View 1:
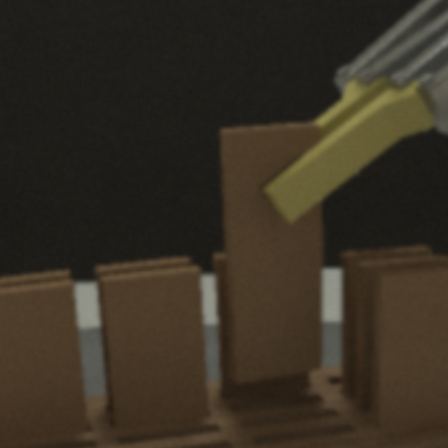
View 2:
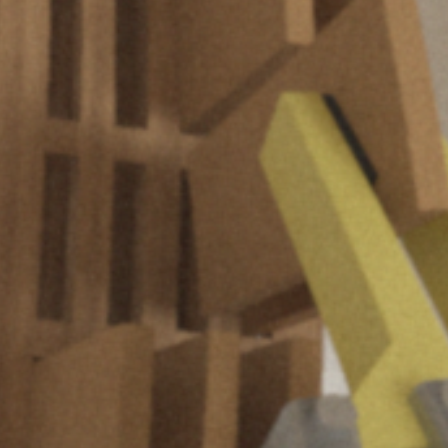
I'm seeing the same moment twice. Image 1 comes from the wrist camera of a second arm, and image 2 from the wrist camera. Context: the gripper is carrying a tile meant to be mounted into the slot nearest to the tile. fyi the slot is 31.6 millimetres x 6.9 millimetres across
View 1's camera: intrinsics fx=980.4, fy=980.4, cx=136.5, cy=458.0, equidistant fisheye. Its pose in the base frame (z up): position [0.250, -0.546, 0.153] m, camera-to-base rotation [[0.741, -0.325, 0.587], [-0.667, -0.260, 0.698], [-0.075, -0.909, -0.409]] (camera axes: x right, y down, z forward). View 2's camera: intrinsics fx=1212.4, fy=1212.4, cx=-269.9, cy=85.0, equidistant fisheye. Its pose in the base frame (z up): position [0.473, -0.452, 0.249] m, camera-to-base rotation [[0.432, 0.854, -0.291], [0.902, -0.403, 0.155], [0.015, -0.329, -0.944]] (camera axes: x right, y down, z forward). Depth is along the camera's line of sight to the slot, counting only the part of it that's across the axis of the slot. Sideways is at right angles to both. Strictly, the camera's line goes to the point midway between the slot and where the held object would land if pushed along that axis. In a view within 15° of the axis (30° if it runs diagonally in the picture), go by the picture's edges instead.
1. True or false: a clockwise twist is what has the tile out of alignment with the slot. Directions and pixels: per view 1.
False
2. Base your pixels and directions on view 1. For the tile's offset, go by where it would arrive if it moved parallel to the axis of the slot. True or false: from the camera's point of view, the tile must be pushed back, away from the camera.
True
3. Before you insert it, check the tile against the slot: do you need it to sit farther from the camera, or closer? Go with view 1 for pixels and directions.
Farther
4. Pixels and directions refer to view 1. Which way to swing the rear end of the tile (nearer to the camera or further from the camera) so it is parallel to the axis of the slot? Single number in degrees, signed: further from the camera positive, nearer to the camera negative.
2.4
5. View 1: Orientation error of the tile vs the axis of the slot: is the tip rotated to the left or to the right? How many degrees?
0.8° left
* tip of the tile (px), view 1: [276, 374]
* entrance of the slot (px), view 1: [277, 403]
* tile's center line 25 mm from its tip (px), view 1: [275, 298]
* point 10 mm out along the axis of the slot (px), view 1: [276, 373]
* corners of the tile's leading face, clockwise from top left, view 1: [229, 378], [315, 364], [322, 369], [235, 384]
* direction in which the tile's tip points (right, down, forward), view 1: [0.07, 0.89, 0.45]
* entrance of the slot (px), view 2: [194, 249]
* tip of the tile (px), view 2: [207, 234]
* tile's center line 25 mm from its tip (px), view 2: [259, 199]
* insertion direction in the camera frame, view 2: [-0.02, 0.33, 0.94]
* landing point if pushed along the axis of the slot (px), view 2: [186, 246]
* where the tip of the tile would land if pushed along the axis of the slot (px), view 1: [277, 405]
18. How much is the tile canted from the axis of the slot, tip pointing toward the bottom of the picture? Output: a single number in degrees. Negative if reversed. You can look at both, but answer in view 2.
1.3
